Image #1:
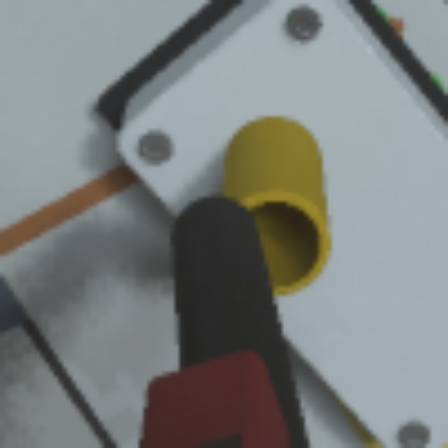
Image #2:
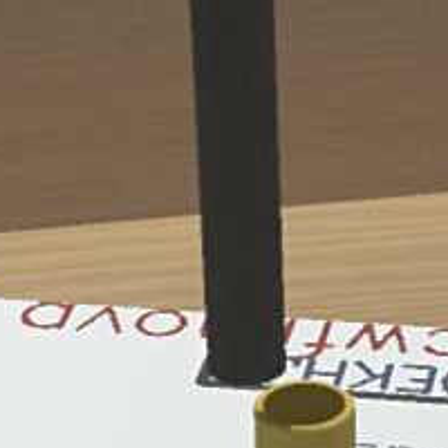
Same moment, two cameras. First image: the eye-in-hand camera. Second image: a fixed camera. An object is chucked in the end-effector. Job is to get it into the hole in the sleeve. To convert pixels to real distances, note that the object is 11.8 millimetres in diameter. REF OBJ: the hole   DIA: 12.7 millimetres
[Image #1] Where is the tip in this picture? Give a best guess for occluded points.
(215, 238)
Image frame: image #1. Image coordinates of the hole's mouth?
(275, 245)
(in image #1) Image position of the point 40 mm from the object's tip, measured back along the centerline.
(231, 342)
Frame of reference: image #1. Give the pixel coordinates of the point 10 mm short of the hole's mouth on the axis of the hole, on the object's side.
(275, 271)
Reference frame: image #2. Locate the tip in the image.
(247, 368)
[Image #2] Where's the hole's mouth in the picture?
(304, 404)
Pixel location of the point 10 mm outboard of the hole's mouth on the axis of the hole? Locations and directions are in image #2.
(302, 347)
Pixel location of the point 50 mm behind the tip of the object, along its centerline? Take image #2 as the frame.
(233, 45)
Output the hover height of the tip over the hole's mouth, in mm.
9 mm
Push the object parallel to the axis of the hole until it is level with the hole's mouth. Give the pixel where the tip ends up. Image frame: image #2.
(249, 417)
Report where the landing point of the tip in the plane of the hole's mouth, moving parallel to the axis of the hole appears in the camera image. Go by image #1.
(216, 217)
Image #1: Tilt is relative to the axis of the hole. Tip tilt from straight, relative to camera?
4° away from the camera.
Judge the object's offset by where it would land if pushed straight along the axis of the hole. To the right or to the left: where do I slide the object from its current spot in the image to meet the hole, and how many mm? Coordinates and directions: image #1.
To the right, 8 mm
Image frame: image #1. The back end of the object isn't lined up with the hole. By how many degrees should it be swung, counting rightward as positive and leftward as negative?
-4°
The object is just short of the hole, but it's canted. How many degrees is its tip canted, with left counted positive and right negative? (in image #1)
+4°
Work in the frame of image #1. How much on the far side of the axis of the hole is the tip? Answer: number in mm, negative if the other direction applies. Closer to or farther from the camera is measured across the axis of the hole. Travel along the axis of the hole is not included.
-4
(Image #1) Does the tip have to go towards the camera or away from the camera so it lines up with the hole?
Away
